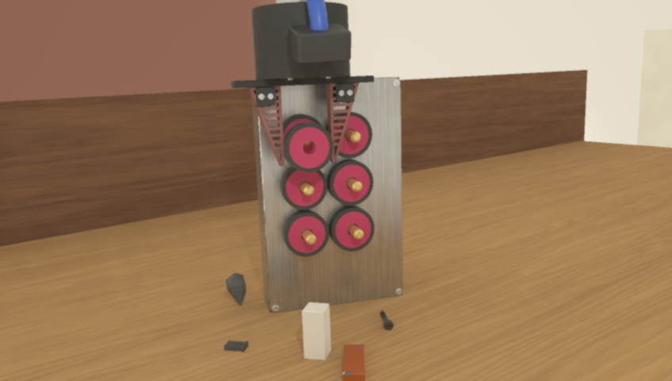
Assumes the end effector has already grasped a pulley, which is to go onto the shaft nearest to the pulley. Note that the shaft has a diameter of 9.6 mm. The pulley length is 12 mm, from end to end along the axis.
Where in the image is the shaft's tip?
(307, 140)
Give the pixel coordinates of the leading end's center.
(306, 146)
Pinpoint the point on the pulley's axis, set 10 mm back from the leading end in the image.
(308, 147)
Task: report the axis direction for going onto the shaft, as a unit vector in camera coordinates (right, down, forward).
[-0.26, -0.18, 0.95]
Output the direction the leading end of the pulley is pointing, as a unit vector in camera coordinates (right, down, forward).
[-0.29, -0.15, 0.95]
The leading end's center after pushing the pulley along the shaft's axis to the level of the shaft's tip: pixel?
(305, 146)
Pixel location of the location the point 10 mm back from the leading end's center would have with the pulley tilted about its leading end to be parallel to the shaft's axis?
(308, 147)
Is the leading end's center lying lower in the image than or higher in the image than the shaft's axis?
Lower
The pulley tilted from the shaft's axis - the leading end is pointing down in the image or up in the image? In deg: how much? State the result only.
1.8° down
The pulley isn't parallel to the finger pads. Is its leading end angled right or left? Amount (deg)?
0.0°
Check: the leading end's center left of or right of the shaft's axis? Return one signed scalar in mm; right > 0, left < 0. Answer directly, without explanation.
-1.2
